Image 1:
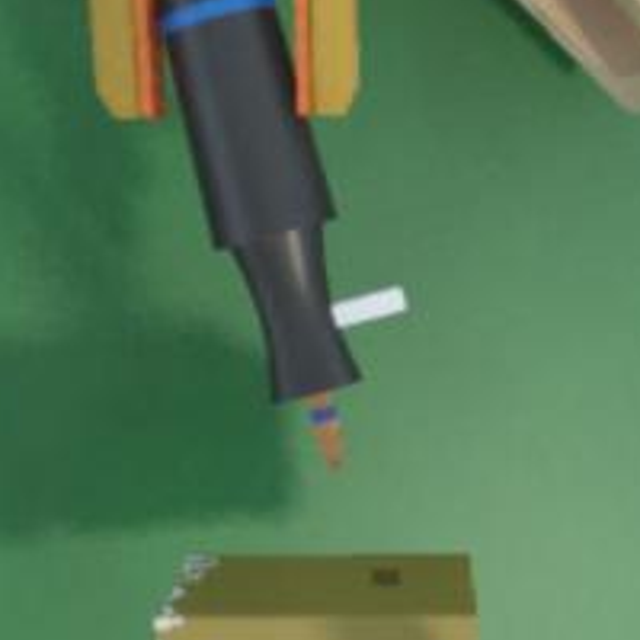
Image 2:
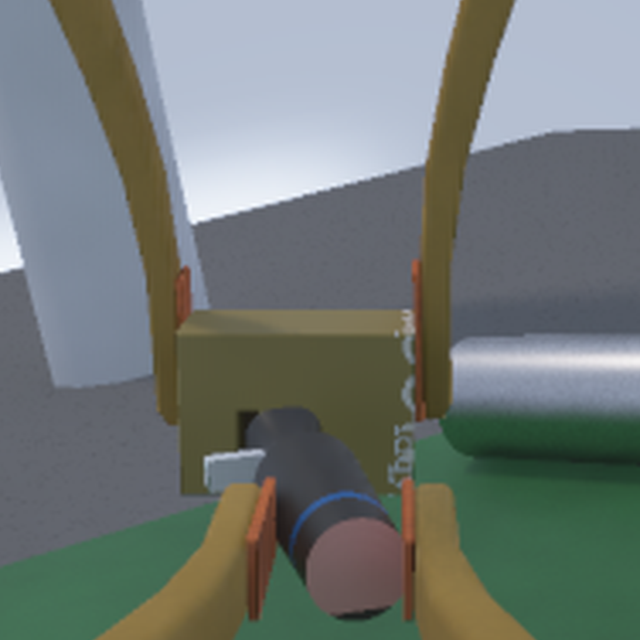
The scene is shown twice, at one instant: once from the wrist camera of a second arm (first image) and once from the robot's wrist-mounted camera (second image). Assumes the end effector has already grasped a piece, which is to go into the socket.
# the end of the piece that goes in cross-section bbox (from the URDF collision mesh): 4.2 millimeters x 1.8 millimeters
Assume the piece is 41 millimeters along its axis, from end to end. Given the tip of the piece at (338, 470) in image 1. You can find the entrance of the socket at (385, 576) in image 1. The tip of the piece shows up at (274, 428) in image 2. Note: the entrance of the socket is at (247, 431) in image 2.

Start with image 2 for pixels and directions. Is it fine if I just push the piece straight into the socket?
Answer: Not yet. Tilt the piece's tail end 14 degrees left and 3 degrees toward the top of the picture, pivoting on its tip. Roll it 4 degrees clockwise, as seen from its tail end. Shift the piece 3.7 mm left and 2.7 mm toward the bottom of the picture. Then guide it straight in.
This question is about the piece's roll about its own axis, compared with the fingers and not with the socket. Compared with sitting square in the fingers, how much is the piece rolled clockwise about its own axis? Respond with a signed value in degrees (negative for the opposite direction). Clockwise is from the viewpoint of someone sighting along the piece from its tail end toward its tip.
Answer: -4
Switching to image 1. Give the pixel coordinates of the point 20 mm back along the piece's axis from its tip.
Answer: (273, 225)
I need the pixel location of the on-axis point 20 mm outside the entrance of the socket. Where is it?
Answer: (382, 342)
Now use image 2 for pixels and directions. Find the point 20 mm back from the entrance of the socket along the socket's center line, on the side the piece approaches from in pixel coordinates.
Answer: (228, 479)
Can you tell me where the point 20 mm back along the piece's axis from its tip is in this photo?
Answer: (309, 488)
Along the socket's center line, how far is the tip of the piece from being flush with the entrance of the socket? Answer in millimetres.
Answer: 10.0 mm
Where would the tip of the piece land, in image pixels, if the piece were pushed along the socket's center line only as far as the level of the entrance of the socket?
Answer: (281, 407)
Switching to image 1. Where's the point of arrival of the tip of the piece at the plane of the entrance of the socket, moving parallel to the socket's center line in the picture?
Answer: (341, 586)
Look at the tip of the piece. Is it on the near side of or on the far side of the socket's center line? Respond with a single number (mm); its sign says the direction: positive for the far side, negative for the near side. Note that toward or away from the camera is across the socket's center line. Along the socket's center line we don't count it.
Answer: -2.5
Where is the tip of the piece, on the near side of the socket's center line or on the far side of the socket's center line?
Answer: near side
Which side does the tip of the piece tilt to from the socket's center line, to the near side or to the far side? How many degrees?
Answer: 4 degrees to the near side
